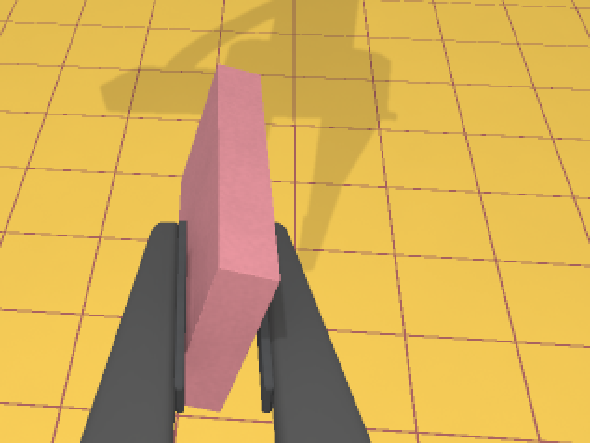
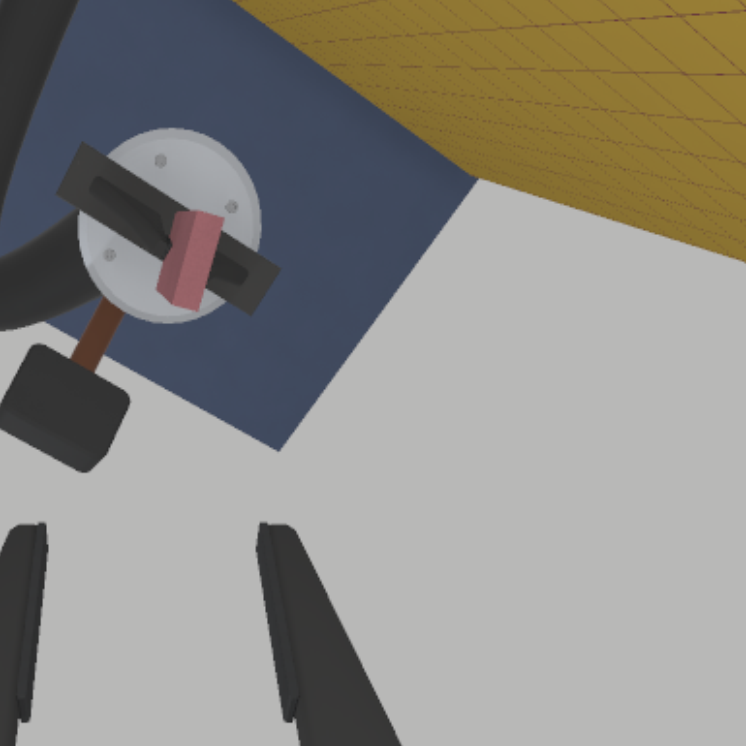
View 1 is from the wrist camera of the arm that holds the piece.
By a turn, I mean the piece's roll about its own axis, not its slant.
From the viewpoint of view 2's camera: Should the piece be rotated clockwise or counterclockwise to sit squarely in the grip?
Clockwise
